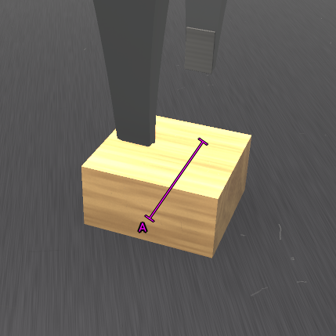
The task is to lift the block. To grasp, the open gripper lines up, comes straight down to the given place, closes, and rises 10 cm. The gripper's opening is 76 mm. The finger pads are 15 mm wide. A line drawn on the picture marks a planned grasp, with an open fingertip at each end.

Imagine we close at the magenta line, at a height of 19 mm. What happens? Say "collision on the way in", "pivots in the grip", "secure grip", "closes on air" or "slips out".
secure grip
